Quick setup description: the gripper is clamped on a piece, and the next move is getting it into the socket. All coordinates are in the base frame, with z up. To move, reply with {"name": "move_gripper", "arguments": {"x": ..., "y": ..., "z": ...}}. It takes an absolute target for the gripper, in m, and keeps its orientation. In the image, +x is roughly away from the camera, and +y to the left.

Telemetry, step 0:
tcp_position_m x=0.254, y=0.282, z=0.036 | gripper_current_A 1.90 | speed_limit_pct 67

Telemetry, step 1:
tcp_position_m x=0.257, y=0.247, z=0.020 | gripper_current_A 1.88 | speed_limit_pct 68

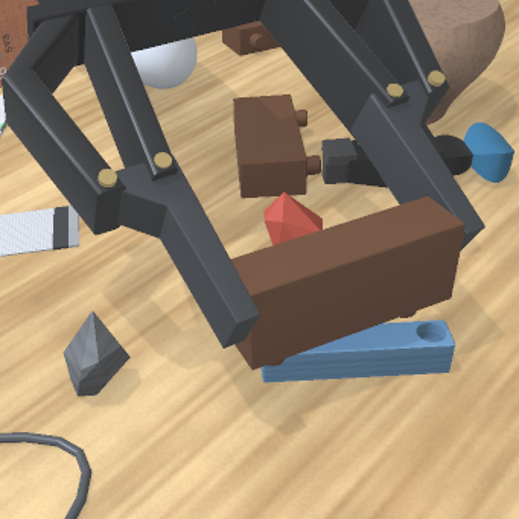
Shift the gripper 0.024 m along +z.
{"name": "move_gripper", "arguments": {"x": 0.257, "y": 0.247, "z": 0.044}}
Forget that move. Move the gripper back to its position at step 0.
{"name": "move_gripper", "arguments": {"x": 0.254, "y": 0.282, "z": 0.036}}
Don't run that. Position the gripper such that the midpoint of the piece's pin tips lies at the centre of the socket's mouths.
{"name": "move_gripper", "arguments": {"x": 0.257, "y": 0.242, "z": 0.019}}
